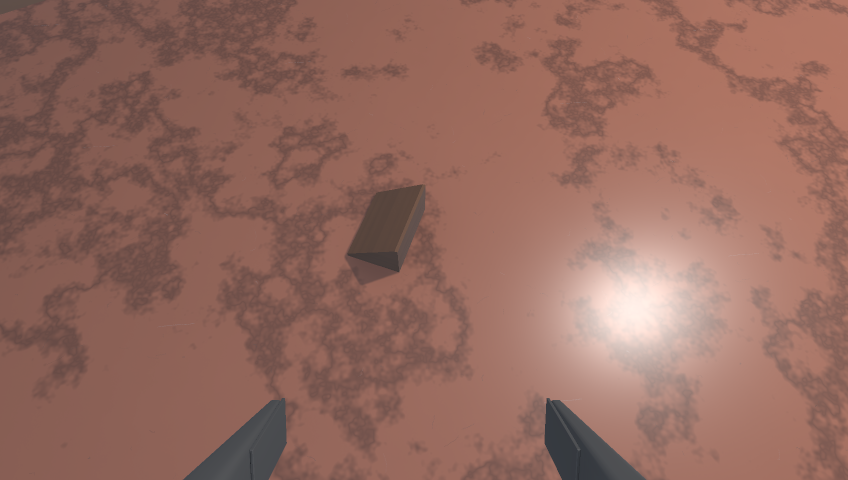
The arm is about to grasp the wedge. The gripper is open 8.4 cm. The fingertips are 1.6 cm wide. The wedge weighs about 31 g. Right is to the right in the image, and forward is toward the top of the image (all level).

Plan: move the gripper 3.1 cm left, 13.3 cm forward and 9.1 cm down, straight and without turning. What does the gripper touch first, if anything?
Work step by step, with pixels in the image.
Path of the gripper's tip: (416, 420) to (370, 213)
Height above the table: 11.4 cm to 2.3 cm
Nothing is in the way.
Answer: Nothing
